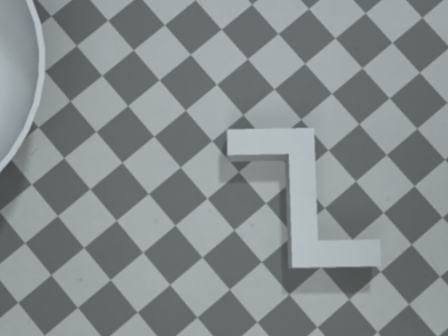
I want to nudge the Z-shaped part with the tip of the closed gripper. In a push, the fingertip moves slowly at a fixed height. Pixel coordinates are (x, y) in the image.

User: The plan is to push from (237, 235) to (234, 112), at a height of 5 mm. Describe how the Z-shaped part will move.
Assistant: It slides, and turns clockwise by about 25° (seen from above).
